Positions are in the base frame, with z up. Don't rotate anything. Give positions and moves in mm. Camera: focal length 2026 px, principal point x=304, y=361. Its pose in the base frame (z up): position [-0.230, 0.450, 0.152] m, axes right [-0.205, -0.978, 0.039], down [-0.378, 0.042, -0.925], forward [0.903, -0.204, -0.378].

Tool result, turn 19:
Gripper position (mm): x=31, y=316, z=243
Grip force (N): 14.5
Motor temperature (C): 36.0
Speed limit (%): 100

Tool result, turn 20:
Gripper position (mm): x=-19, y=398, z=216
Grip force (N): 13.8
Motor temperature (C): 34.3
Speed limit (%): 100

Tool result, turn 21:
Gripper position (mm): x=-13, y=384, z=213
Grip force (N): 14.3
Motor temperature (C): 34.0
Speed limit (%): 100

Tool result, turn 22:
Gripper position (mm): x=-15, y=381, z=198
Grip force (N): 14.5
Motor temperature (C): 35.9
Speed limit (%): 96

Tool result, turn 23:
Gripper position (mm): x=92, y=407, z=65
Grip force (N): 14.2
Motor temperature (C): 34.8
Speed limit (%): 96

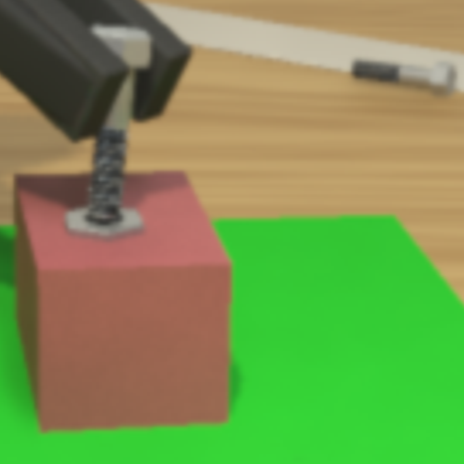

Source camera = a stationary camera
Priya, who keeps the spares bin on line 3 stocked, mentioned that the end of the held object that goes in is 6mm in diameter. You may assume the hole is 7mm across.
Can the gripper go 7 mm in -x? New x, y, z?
x=85, y=407, z=65
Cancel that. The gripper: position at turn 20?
x=-19, y=398, z=216
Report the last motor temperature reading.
34.8 C
